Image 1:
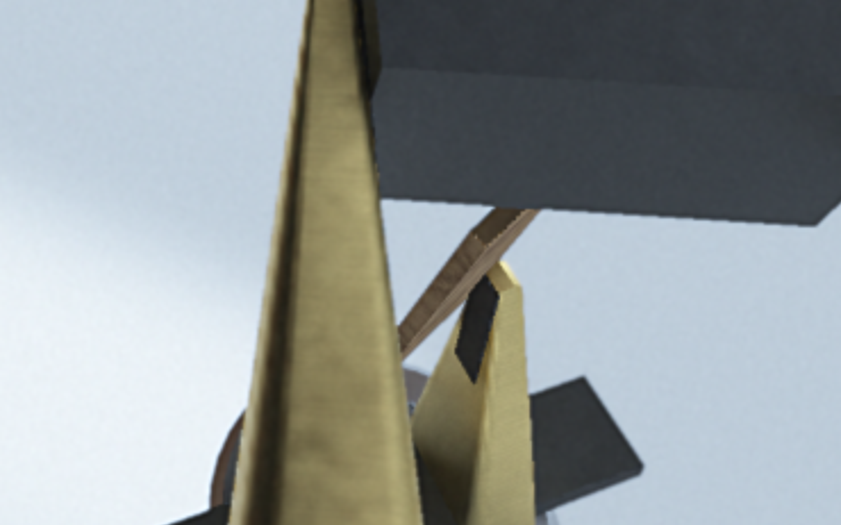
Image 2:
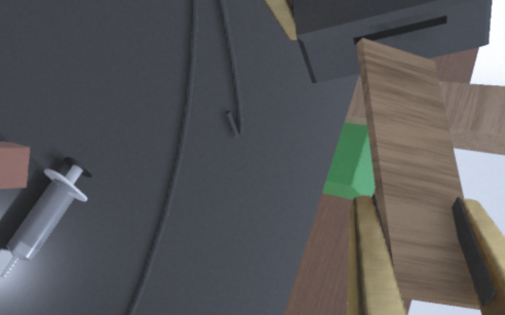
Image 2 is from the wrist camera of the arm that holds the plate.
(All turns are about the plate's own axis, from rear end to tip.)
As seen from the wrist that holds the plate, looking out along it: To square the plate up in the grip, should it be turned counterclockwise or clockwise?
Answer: Counterclockwise

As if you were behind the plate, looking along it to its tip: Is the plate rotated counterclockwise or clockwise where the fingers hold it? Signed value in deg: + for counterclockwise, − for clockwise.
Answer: -22

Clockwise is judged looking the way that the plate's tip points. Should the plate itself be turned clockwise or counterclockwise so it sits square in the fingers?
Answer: Counterclockwise

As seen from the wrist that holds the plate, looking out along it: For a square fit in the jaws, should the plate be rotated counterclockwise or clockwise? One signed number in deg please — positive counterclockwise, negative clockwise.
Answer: 22

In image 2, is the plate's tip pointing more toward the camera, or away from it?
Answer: Away
